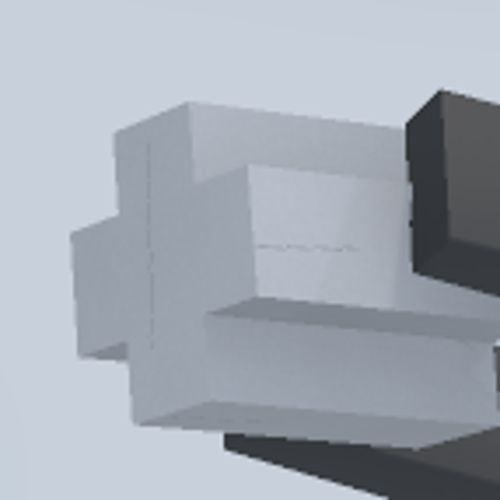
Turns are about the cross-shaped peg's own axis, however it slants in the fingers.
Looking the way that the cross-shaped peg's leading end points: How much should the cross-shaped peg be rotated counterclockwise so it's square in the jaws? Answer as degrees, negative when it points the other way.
-16
